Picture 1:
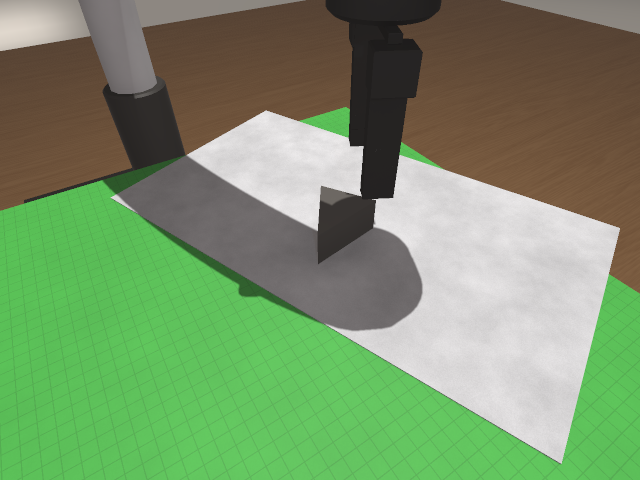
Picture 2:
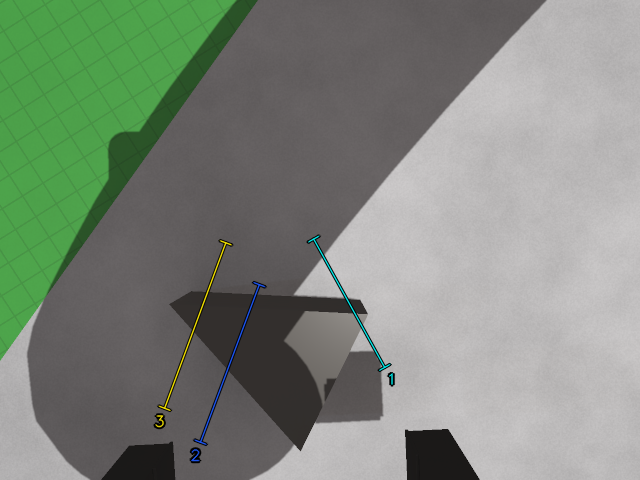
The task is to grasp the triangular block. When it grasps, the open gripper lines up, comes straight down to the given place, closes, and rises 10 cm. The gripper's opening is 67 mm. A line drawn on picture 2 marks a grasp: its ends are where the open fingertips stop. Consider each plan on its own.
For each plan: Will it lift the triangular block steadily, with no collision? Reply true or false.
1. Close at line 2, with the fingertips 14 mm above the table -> true
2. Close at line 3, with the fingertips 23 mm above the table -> true
